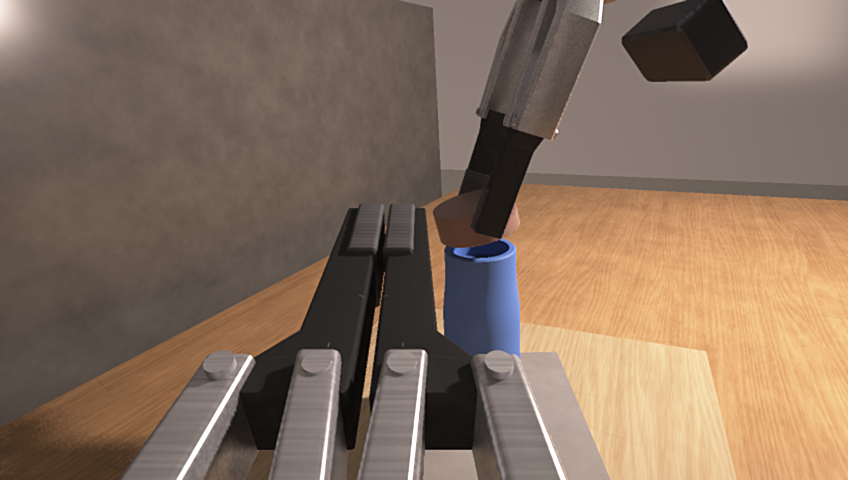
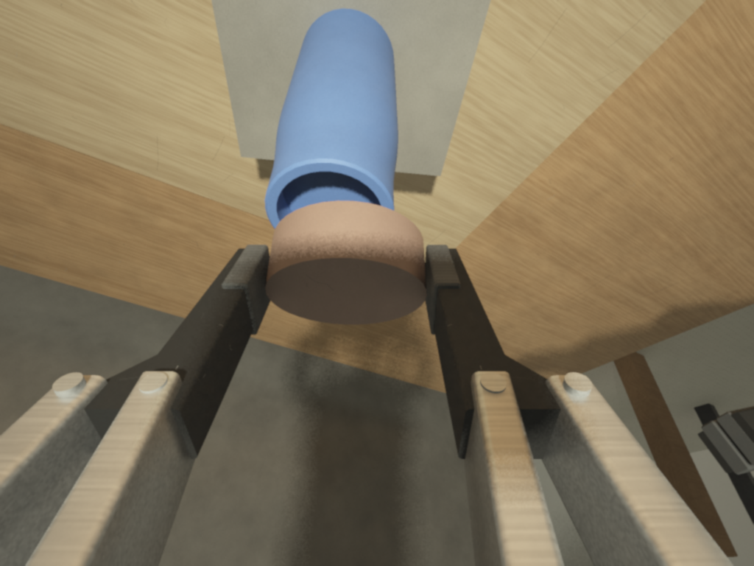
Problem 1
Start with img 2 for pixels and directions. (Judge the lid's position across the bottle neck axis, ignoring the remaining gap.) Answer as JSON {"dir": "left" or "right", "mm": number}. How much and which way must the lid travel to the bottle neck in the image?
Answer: {"dir": "left", "mm": 7}
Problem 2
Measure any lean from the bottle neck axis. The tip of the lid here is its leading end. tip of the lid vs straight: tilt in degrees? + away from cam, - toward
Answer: -12°
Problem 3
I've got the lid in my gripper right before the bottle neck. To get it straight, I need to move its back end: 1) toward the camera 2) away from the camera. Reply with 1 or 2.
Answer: 1
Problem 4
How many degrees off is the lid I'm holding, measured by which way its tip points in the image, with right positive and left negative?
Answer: -2°
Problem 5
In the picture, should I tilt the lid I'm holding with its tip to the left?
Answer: No
